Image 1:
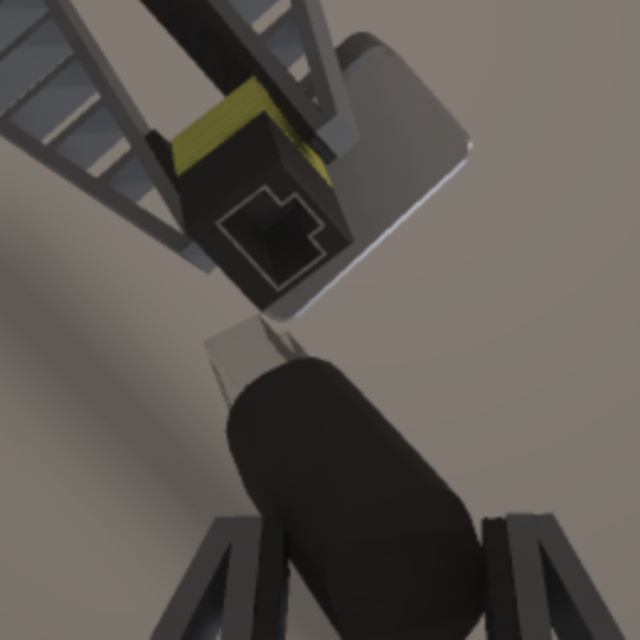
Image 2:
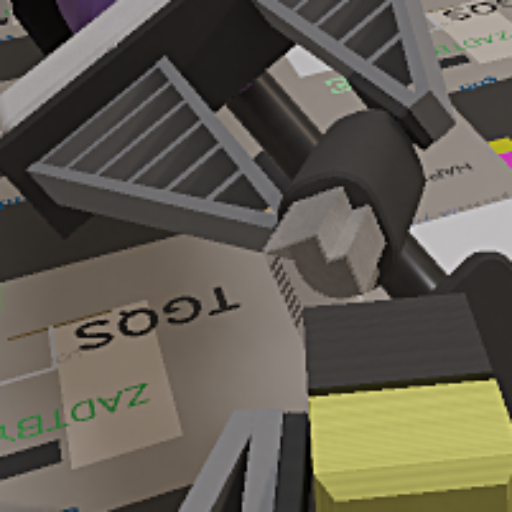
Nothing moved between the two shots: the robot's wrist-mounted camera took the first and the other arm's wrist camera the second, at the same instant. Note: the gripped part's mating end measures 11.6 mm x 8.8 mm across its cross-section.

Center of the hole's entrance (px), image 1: [271, 238]
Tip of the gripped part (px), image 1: [246, 372]
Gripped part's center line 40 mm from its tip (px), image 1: [406, 576]
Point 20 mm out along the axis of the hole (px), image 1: [295, 324]
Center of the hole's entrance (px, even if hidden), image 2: [387, 377]
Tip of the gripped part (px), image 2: [309, 290]
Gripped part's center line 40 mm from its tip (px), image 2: [372, 166]
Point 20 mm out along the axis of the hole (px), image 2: [370, 289]
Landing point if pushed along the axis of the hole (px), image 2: [317, 393]
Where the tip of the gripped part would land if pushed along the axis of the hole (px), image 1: [225, 265]
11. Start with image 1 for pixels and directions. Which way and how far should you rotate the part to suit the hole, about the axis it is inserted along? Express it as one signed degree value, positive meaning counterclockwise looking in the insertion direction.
+20°
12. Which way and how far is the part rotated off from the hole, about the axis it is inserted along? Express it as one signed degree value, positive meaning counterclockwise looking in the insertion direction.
-20°
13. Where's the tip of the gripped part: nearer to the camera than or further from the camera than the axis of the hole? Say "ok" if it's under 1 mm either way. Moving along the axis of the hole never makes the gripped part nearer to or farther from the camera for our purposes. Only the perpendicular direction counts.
Further
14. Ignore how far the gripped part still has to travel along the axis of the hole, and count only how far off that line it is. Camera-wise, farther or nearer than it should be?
Farther
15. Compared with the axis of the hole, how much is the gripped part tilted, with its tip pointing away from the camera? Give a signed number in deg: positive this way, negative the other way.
6
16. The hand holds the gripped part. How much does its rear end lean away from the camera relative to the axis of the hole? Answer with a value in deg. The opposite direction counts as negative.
-6
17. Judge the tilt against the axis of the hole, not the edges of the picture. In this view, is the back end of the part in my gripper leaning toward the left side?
No
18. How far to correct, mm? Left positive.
-6.3 mm
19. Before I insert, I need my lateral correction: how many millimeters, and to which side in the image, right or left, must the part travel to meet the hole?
6.3 mm, right
